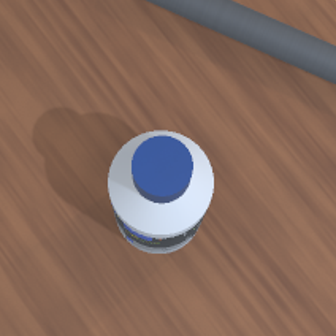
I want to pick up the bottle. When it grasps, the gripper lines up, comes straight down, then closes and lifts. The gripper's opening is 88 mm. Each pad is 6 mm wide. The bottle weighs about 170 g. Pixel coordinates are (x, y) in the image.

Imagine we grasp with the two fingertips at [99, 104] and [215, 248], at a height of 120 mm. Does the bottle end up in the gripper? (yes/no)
yes
